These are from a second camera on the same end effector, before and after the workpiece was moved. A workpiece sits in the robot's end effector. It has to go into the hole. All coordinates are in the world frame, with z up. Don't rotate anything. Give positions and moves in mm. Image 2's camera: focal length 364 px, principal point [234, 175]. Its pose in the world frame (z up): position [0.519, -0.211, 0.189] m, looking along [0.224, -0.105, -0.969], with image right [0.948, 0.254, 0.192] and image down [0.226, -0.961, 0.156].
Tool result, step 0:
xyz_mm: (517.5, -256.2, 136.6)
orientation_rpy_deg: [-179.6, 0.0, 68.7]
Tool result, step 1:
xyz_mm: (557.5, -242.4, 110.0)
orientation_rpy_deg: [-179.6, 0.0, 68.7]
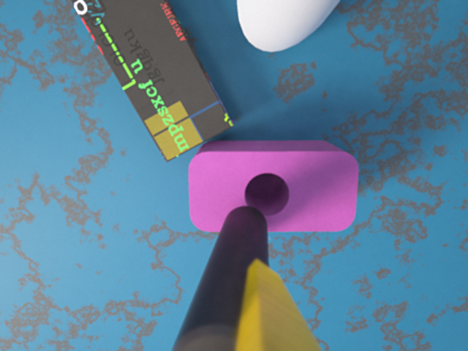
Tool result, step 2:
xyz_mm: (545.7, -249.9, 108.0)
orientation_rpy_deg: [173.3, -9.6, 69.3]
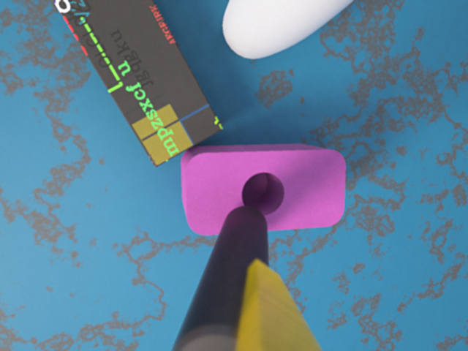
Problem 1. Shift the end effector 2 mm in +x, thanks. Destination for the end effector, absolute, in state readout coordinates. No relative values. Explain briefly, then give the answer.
Now at (545.7, -249.9, 108.0)
Move by (2.0, 0.0, 0.0)
x: 545.7 + 2.0 = 547.7
y: -249.9 + 0.0 = -249.9
z: 108.0 + 0.0 = 108.0
=> (547.7, -249.9, 108.0)
